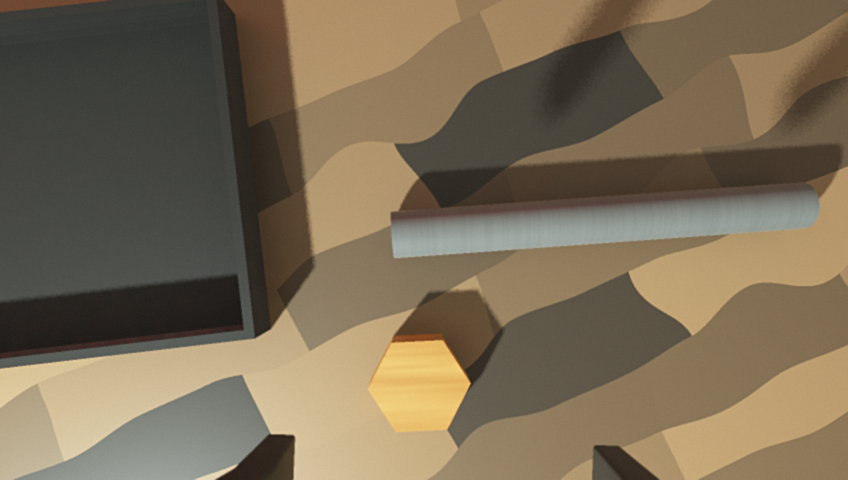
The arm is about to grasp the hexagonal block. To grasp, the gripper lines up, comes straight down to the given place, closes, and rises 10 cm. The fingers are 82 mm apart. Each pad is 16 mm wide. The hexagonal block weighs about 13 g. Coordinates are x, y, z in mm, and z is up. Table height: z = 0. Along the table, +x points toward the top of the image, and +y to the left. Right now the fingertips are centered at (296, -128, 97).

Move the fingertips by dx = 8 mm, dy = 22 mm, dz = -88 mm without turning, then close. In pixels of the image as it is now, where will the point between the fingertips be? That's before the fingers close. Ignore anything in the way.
(383, 365)

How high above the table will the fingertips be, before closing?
10 mm

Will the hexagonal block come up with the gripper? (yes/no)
yes

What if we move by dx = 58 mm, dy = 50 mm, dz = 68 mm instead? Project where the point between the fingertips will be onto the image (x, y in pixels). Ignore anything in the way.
(127, 269)

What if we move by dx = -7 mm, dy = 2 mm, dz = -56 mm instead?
(430, 426)

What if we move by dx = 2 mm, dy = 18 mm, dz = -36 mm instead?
(386, 418)

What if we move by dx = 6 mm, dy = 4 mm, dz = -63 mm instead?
(426, 386)
